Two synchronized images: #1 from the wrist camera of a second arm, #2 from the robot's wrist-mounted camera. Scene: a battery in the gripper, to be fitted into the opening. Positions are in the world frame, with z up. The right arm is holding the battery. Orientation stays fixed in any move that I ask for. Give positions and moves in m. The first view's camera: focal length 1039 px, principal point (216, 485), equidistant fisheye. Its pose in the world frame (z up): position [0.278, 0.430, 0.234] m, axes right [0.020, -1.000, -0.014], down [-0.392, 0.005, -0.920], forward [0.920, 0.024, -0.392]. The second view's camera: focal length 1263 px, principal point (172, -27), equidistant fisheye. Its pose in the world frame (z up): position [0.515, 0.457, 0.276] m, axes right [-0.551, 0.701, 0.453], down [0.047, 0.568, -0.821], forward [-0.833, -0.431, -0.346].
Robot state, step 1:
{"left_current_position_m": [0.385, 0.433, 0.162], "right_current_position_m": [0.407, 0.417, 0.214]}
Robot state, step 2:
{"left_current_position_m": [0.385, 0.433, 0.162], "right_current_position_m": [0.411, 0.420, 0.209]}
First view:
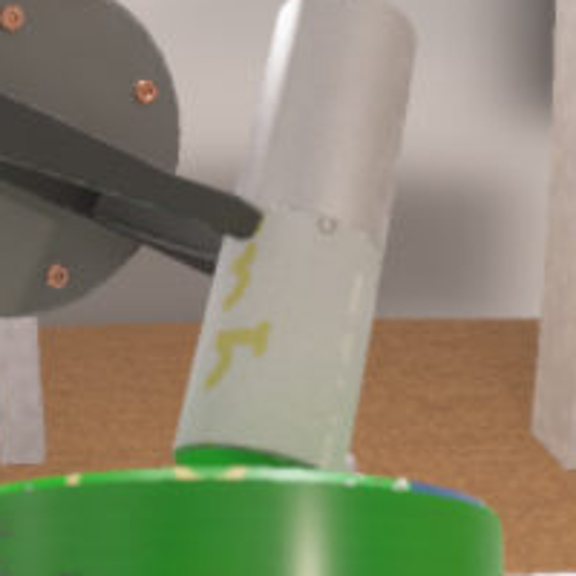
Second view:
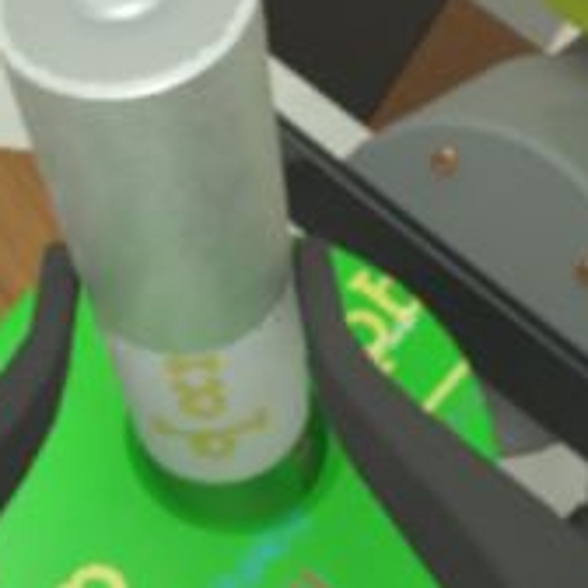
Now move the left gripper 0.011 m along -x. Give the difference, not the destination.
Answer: [-0.011, 0.000, 0.000]
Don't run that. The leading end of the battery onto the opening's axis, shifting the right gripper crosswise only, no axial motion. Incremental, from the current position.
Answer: [-0.001, 0.003, 0.001]
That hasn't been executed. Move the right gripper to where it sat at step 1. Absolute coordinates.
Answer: [0.407, 0.417, 0.214]
